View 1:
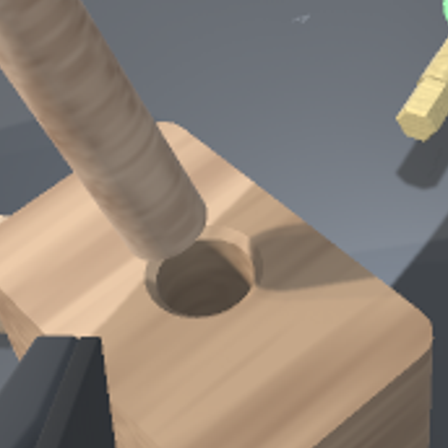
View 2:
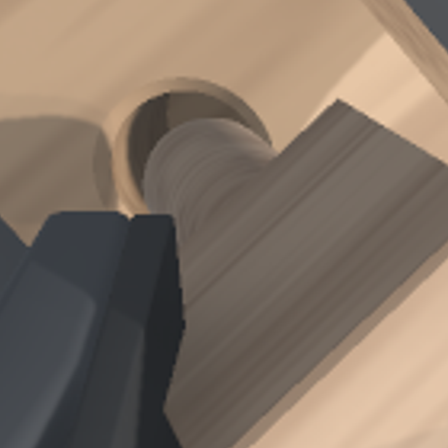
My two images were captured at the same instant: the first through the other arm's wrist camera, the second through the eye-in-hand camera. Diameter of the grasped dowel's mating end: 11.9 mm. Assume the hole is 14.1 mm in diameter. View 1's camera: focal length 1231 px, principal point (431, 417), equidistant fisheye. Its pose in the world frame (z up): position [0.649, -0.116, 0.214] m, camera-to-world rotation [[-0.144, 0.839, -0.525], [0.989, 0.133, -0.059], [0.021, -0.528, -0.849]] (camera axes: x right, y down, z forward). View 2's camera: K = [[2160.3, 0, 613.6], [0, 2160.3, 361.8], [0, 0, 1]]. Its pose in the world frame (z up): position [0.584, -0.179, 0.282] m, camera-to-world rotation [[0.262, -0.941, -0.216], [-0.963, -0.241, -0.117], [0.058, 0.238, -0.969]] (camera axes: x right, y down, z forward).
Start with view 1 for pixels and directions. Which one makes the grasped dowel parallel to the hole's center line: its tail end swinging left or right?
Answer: right
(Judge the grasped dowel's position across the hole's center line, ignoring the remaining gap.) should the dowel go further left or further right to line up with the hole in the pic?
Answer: further right
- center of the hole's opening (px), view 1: (203, 270)
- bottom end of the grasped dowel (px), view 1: (166, 225)
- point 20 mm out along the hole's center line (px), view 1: (184, 173)
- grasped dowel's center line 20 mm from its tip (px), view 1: (101, 127)
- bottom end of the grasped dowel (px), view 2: (211, 184)
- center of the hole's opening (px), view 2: (184, 168)
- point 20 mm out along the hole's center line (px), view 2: (152, 204)
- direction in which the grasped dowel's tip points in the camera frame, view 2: [-0.32, -0.24, 0.92]
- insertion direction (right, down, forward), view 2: [-0.06, -0.24, 0.97]
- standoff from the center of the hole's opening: 10 mm
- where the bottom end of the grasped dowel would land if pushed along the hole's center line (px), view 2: (224, 166)
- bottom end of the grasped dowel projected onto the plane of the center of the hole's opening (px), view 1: (177, 273)
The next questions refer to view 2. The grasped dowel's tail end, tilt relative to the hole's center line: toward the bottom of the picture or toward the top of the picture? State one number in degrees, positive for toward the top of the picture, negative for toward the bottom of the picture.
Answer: -0.6
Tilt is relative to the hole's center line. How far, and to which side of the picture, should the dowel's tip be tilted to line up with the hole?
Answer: 15.5° to the right
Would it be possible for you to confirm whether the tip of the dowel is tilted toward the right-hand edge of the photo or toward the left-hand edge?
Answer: It is tilted toward the left-hand edge.
